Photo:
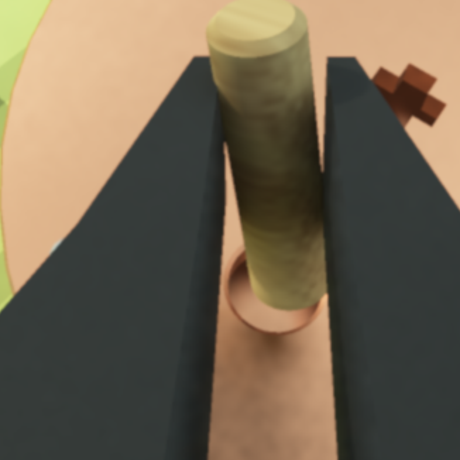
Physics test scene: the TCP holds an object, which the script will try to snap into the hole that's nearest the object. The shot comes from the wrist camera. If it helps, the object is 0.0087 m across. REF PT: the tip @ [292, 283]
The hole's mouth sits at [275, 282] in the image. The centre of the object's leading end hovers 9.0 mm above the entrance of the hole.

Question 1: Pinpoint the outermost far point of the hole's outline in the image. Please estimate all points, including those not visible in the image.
[287, 240]
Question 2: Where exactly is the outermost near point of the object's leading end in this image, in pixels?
[283, 308]
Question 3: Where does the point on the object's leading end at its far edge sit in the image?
[300, 259]
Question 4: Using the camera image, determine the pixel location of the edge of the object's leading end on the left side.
[262, 279]
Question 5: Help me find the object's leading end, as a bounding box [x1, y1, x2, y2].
[261, 259, 323, 308]
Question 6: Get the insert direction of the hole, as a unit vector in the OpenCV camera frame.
[-0.07, 0.56, 0.83]
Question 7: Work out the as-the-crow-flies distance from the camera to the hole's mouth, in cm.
10.8 cm
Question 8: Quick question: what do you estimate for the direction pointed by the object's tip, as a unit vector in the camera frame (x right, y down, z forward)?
[0.11, 0.79, 0.60]
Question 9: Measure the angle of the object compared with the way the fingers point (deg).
82°
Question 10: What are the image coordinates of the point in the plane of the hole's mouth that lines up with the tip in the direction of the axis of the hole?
[284, 311]
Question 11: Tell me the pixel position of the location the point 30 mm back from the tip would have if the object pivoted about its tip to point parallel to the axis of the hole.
[331, 148]
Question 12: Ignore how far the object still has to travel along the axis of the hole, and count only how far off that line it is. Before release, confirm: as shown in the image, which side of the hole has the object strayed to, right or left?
Right
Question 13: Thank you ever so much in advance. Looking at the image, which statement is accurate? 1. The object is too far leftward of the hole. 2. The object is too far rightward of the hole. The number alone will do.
2
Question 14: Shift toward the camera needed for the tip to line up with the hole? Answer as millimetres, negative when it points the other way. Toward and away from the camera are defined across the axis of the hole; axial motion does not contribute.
-3.0
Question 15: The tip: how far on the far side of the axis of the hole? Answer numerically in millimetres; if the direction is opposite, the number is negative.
-3.0
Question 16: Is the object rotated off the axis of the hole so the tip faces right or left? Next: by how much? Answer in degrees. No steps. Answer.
right, 15°
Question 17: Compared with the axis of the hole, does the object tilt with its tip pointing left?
no
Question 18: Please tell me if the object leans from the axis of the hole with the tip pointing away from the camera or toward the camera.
toward
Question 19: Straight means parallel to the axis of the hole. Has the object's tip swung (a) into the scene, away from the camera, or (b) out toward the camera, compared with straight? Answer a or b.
b
